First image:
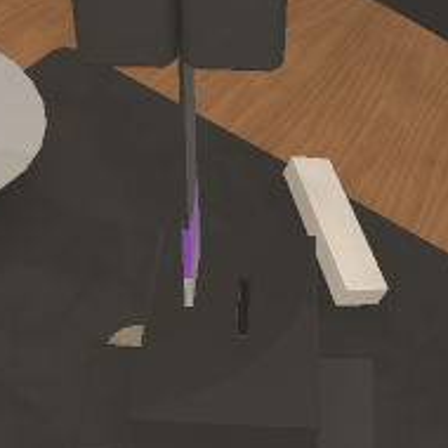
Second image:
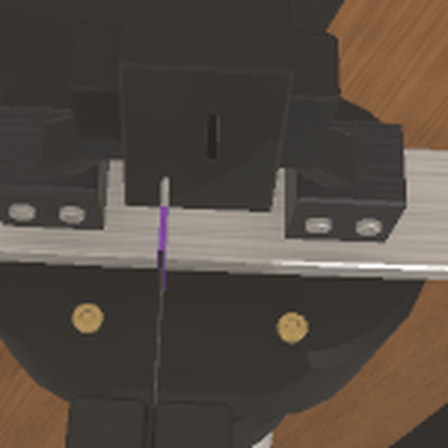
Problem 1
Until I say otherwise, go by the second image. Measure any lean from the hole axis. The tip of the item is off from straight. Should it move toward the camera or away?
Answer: toward
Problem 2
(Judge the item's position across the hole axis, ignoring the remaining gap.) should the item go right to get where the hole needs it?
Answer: yes
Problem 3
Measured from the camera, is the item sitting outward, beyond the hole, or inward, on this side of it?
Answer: Outward
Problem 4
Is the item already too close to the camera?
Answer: No
